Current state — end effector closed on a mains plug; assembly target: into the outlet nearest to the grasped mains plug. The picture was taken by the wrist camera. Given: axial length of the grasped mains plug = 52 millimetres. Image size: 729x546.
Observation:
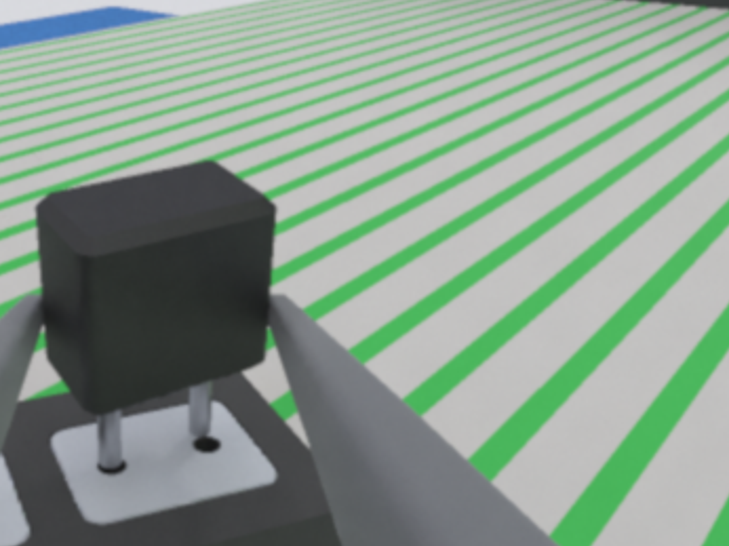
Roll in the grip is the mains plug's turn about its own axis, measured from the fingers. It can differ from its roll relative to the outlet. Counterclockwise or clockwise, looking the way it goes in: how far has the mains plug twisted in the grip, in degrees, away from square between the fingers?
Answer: counterclockwise, 27 degrees

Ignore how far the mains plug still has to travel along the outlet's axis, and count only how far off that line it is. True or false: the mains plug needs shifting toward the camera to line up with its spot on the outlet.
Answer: True

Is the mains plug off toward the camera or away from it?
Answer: away

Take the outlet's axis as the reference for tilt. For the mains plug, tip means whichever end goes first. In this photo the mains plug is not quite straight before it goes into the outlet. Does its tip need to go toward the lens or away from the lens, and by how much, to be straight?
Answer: Toward the lens, 5°

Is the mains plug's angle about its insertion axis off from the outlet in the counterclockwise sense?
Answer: Yes.

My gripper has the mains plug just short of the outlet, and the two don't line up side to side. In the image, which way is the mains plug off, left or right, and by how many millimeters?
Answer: Left, 0.8 mm

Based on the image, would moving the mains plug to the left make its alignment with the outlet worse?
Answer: Yes

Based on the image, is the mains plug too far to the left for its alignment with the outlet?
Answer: Yes
